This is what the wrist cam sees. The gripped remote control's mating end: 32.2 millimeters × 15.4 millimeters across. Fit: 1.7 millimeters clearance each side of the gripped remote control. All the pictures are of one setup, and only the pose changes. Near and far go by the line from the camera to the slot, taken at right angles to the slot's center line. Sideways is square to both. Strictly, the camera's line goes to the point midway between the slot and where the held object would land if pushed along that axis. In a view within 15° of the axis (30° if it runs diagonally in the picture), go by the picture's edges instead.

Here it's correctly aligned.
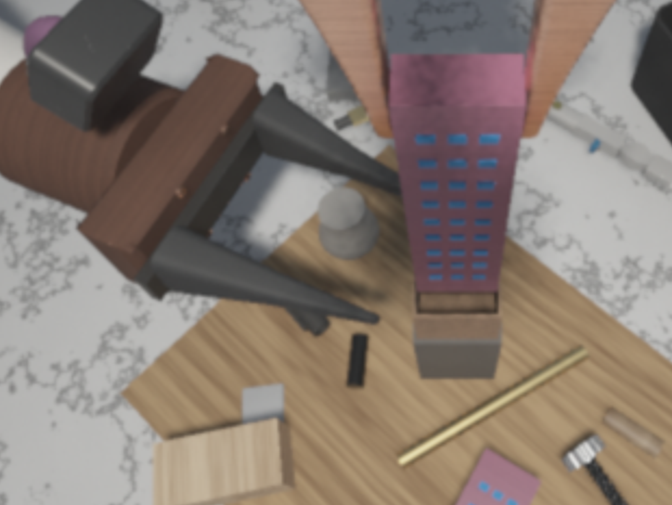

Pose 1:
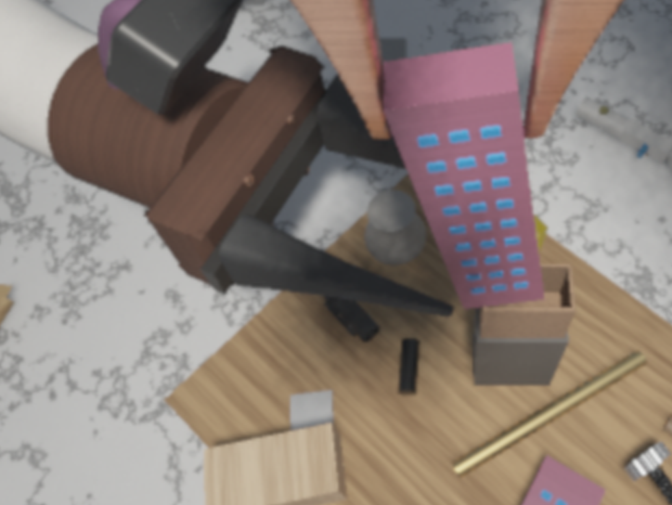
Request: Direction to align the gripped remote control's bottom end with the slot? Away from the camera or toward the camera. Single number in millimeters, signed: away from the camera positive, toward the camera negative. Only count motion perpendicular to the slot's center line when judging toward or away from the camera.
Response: 8.4
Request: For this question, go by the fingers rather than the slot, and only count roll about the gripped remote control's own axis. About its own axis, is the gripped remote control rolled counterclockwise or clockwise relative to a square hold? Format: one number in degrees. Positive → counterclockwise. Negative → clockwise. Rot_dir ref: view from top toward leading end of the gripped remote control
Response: 3
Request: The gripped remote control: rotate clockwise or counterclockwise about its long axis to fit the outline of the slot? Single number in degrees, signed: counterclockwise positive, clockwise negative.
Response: -3

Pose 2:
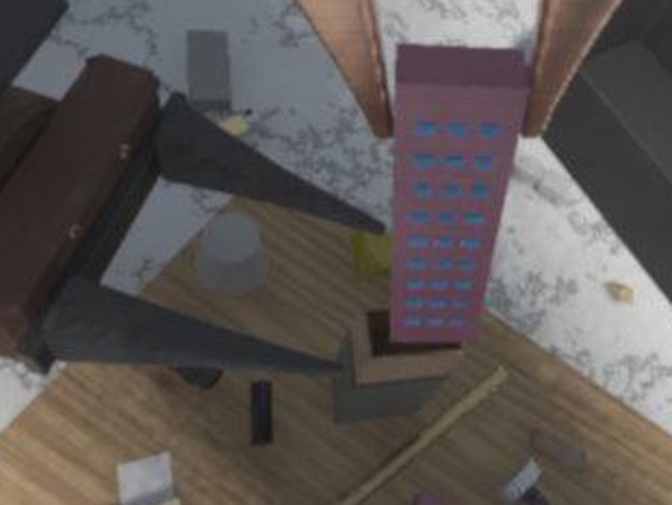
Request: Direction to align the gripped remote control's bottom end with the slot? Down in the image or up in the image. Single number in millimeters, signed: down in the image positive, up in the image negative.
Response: 0.9
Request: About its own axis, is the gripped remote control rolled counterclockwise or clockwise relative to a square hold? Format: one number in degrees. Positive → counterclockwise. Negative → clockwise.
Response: 2
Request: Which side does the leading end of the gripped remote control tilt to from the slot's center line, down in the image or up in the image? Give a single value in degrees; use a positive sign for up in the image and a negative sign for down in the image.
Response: -10
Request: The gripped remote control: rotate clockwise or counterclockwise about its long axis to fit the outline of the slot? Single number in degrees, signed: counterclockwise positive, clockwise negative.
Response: 10

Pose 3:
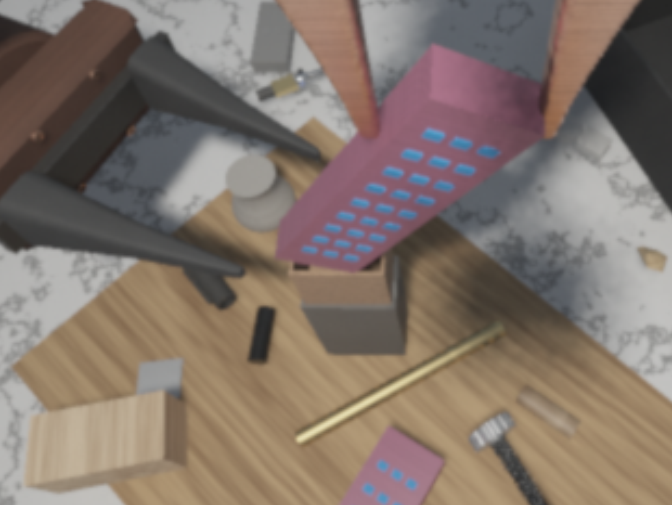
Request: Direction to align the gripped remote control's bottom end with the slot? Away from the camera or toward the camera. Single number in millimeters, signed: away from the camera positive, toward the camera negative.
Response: 0.8
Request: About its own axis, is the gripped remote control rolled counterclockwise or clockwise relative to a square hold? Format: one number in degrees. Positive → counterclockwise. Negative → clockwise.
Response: -1
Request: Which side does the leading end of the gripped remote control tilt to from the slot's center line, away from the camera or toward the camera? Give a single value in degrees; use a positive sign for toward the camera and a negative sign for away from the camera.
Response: -17
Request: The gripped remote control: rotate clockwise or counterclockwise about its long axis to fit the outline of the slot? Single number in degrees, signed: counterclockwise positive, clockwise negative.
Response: -1

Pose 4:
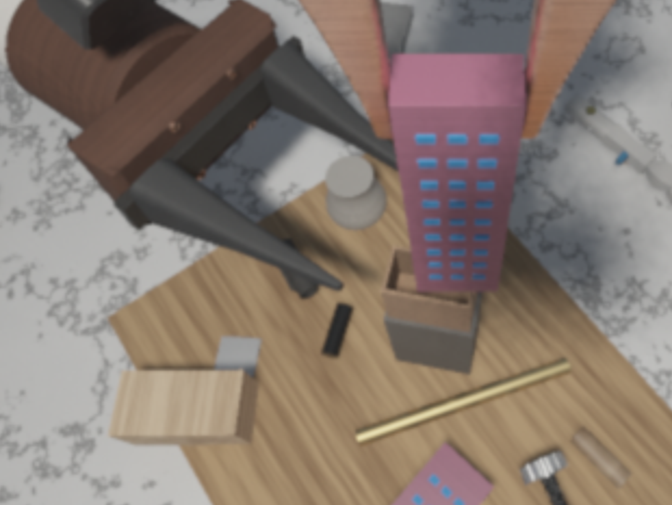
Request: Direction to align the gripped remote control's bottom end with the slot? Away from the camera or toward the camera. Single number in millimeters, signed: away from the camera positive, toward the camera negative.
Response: 3.9
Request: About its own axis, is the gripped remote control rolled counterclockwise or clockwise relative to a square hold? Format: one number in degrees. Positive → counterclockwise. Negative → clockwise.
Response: 0
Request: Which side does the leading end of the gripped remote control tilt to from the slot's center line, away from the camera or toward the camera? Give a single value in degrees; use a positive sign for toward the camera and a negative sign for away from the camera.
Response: 0
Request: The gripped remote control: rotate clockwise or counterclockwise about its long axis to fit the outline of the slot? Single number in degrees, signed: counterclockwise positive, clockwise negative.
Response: -11

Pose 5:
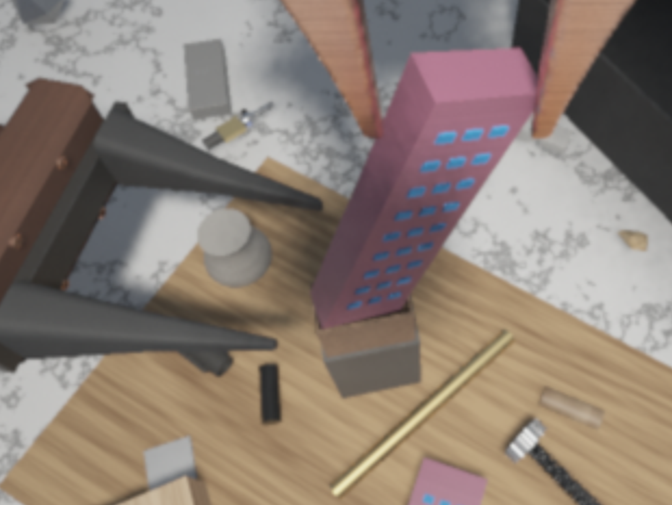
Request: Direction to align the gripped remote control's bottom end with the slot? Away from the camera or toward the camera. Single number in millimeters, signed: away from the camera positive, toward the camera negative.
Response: 2.9
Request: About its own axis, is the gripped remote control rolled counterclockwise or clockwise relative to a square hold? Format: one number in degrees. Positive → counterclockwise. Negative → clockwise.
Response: 25
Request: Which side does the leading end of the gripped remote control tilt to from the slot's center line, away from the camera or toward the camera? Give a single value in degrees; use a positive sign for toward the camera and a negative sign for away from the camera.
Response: 2
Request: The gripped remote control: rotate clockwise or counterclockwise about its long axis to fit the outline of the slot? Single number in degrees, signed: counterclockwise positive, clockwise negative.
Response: -11

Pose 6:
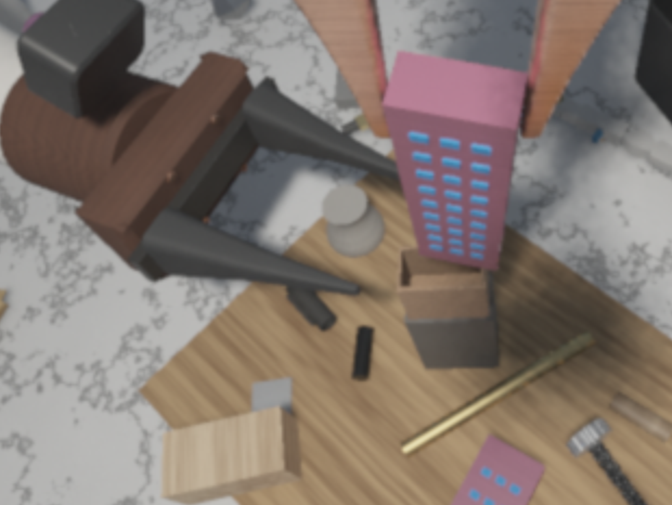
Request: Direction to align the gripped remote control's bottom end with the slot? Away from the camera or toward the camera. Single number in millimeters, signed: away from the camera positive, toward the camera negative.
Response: 2.4
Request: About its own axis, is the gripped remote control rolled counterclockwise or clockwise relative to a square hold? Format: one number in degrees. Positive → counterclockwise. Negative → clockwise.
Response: -12
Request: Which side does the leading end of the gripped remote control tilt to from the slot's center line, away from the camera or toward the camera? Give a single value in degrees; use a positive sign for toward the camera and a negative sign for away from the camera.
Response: -11
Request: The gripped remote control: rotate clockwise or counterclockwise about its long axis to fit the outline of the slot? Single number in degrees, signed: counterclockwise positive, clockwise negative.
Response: 13

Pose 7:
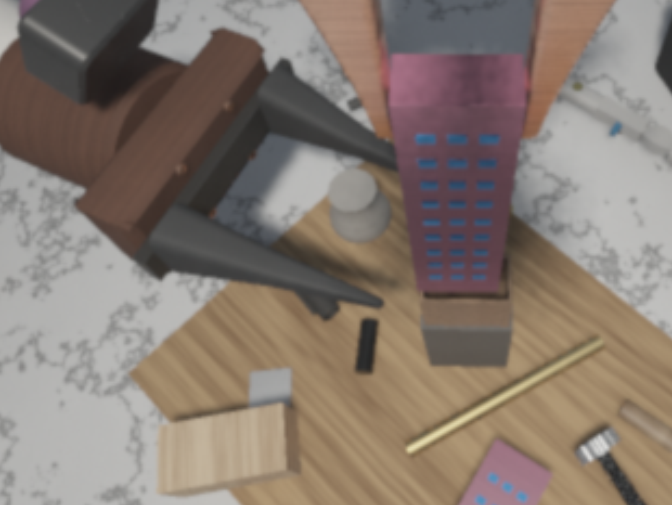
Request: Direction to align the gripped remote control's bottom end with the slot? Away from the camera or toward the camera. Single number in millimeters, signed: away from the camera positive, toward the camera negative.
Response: 1.3
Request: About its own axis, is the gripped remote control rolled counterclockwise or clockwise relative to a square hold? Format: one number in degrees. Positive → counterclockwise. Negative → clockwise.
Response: 0
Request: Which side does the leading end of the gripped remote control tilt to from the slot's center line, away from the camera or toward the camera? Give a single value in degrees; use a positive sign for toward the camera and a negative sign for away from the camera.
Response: 1
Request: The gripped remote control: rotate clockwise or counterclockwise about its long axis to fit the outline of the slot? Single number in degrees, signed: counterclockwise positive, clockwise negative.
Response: -2
